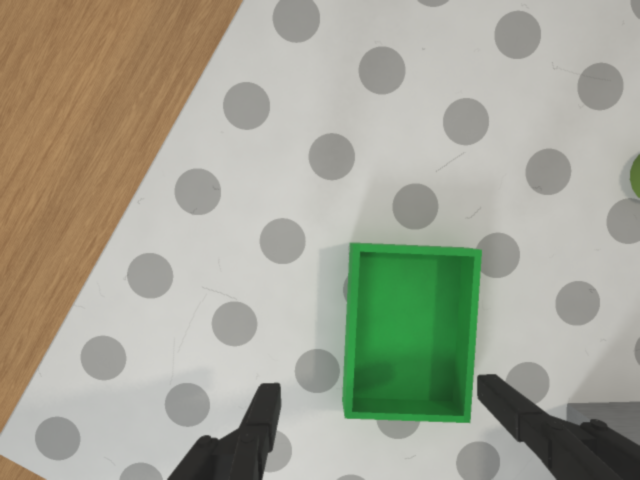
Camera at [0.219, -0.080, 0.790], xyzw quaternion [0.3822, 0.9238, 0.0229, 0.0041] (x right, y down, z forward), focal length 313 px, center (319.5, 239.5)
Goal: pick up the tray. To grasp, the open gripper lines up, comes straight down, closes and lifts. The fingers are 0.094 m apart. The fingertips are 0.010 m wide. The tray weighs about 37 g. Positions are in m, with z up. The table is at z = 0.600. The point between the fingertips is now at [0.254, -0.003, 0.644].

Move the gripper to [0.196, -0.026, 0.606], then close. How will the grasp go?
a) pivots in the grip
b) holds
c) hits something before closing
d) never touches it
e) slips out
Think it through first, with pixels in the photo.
Open fingertips: [329, 265] and [487, 259]
Their height above the table: 0.006 m
Way in: clear.
The fingers overlap it by 0.012 m from their tips.
Width at the pads: 0.072 m
Once gripped, the pads press on it head-on.
Weight: about 37 g
Center of mass: [406, 327], 0.042 m horizontally from the middle of where it's gripped
The pads can hold that.
Answer: b

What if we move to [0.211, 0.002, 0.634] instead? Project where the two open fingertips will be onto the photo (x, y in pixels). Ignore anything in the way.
[350, 330] and [534, 323]

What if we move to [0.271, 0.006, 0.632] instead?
[272, 418] and [453, 410]
